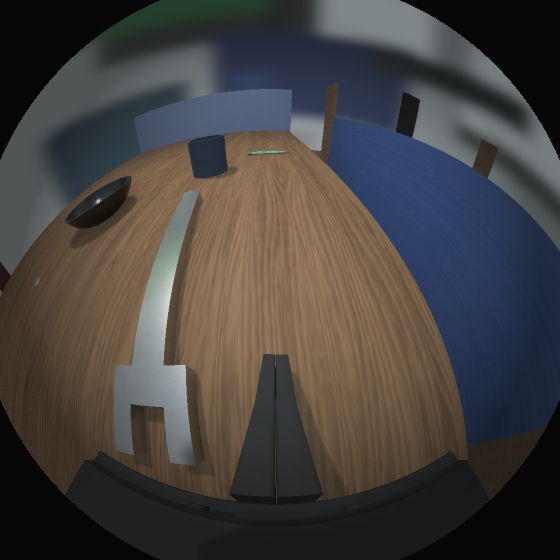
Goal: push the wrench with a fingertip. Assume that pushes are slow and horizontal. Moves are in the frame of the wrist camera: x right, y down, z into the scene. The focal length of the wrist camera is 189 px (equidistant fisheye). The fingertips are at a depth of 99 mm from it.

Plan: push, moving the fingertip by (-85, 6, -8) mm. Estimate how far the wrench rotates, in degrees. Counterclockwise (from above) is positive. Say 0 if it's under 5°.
-15

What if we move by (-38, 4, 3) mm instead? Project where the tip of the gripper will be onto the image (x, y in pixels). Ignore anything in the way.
(214, 365)

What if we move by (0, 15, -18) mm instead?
(275, 404)

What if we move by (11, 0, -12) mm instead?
(297, 375)

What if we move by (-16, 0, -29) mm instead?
(236, 391)

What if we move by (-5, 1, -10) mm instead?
(264, 375)
